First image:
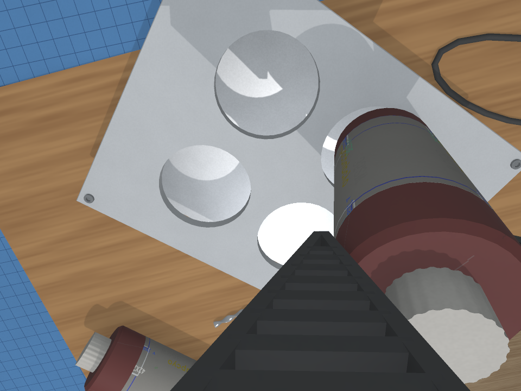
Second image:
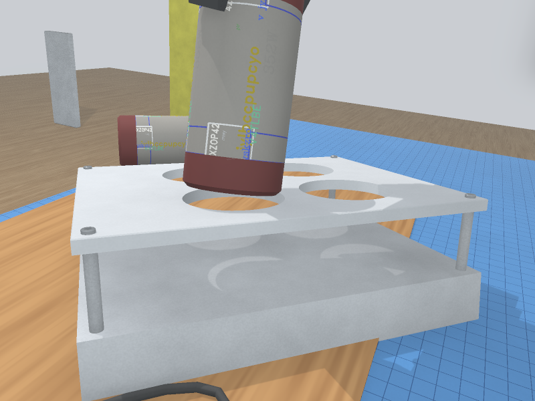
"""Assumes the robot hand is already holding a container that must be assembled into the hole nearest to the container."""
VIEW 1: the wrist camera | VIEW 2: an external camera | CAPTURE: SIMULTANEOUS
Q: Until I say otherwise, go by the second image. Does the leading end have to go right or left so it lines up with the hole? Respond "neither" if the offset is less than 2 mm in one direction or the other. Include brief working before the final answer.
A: Leading end at [231, 189], hole at [234, 197]
Gap along the axis ≈ 4.6 mm
Pushed straight in, it lands at [231, 199]
Its miss has a component of 2.1 px left
Scale that way ≈ 2.22 px/mm
Offset = 2.1 / 2.22 = 0.9 mm
So: neither
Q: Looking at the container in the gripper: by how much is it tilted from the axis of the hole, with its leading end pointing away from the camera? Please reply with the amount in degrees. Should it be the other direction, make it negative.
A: -8
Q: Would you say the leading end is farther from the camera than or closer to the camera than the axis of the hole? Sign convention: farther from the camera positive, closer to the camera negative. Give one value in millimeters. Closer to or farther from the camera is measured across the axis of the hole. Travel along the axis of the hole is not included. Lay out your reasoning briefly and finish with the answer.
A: The second image: leading end at [231, 189], hole at [234, 197]
The first image: leading end at [382, 153], hole at [369, 155]
Let g be the gap along the axis, d the offset away from the second image's camera, and s the offset to the right in the second image
s ≈ -0.9 mm
In the second image it looks 3.4 mm out along the axis: 0.97 g + 0.24 d = 3.4
In the first image it looks 4.8 mm across the axis (right is positive): -1.0 d - 0.03 s = 4.8
Solving: g = 4.7 mm, d = -4.8 mm
So: -4.8
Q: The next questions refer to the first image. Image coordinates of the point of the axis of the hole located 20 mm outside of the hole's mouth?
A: [382, 172]
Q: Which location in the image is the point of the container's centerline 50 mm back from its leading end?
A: [399, 206]
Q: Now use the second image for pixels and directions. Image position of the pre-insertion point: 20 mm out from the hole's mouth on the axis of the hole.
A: [233, 153]
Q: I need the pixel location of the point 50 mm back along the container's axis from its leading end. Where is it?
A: [244, 74]
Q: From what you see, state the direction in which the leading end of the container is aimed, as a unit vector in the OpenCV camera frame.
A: [-0.12, 0.99, 0.11]
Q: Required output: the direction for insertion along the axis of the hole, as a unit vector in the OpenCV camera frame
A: [-0.02, 0.97, 0.24]
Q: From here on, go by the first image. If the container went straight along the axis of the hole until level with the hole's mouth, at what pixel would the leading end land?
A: [379, 150]
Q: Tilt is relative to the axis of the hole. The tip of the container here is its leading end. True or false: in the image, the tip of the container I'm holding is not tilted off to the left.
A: True
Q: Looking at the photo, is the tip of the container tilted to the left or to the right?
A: To the right.
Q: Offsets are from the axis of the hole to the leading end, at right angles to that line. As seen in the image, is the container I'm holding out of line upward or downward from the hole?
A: upward
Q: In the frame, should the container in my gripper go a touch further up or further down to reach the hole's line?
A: down
